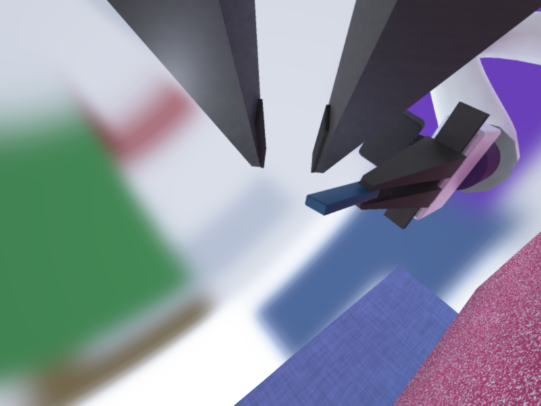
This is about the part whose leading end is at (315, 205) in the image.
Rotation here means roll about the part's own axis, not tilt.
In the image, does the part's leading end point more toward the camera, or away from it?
toward
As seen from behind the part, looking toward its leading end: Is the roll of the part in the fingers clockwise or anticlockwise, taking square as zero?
clockwise
